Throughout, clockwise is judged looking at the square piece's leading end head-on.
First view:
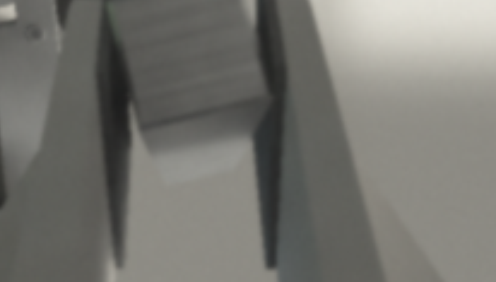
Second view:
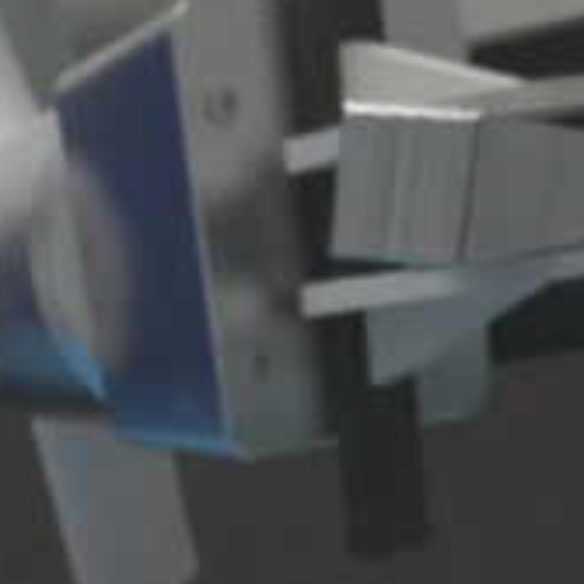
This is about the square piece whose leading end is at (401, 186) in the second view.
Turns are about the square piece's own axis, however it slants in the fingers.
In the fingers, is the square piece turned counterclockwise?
No
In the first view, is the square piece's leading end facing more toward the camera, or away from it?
Away
